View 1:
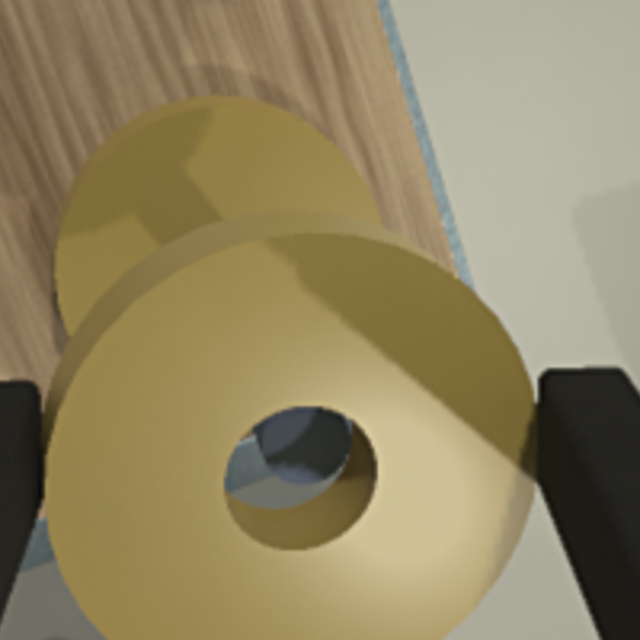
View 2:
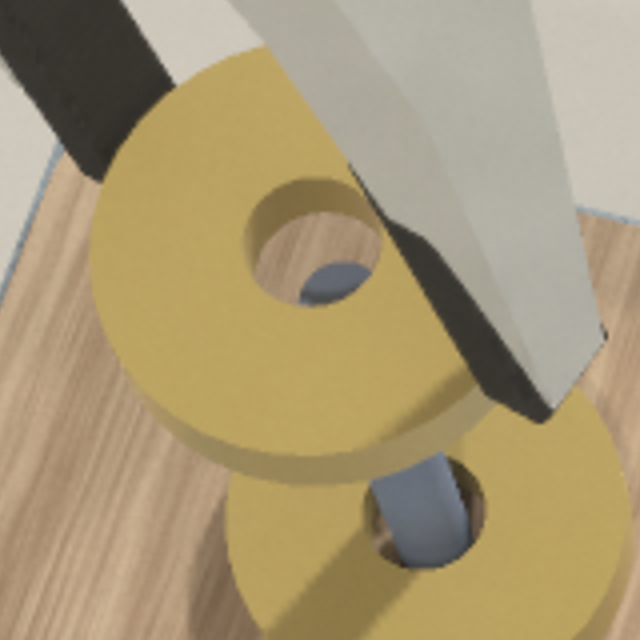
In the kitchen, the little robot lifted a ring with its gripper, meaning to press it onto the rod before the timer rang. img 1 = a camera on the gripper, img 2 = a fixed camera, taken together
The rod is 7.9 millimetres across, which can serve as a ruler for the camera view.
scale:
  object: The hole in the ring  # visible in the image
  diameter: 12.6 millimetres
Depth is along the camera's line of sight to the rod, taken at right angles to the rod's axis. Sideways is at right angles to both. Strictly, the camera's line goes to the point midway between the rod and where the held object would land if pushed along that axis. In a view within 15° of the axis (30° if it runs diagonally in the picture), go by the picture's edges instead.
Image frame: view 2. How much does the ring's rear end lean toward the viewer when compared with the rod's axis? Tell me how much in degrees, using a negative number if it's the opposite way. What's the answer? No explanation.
+2
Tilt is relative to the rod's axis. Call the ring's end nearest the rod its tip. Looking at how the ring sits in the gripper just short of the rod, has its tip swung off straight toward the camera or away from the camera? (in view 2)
Its tip has swung 2° away from the camera.
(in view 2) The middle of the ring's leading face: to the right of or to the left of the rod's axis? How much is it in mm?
left, 1 mm
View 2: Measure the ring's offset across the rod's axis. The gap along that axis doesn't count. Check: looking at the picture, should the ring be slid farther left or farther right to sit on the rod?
Farther right
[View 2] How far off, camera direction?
2 mm too far from the camera.
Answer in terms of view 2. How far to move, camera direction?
2 mm toward the camera.
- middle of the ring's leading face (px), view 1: (280, 441)
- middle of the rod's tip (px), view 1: (307, 443)
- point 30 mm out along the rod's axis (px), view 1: (393, 621)
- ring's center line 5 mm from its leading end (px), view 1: (293, 464)
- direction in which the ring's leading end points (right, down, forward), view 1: [-0.22, -0.30, 0.93]
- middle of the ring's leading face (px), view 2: (323, 276)
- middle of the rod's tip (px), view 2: (341, 301)
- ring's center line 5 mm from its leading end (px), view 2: (316, 254)
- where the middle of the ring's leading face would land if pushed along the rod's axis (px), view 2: (325, 280)
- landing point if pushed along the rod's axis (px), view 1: (278, 436)
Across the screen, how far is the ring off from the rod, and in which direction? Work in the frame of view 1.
2 mm to the left
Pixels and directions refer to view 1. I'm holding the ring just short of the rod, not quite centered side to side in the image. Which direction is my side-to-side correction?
Rightward.
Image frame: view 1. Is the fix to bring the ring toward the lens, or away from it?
Away from the lens, 2 mm.
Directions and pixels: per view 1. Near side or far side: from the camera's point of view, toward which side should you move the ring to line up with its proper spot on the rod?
Far side
